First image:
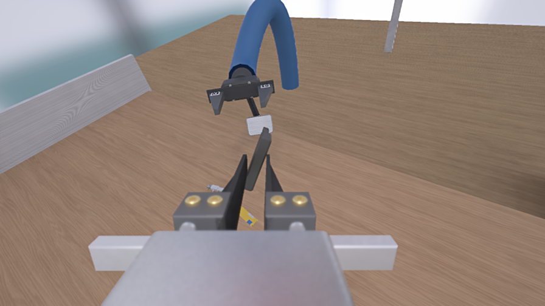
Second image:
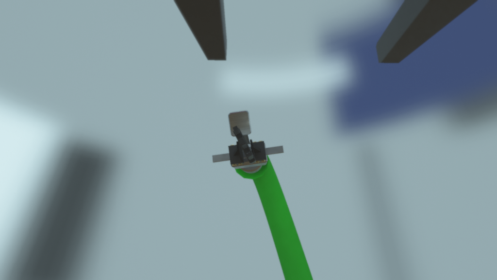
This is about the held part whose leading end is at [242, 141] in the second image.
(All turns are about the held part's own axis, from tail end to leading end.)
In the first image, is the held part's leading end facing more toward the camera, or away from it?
Away
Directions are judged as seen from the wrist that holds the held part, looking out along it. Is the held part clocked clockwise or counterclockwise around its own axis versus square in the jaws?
Clockwise
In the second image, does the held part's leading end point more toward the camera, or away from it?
Toward
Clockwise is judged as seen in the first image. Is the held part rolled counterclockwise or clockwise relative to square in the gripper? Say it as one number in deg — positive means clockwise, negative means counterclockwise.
20
